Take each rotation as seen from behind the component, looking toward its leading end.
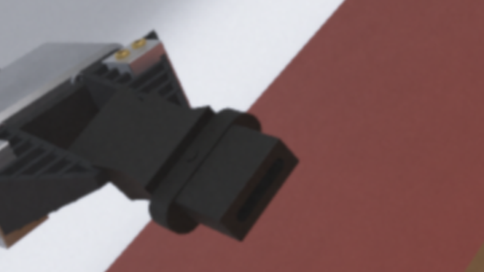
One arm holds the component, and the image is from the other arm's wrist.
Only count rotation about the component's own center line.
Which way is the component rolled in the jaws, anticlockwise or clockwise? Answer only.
clockwise
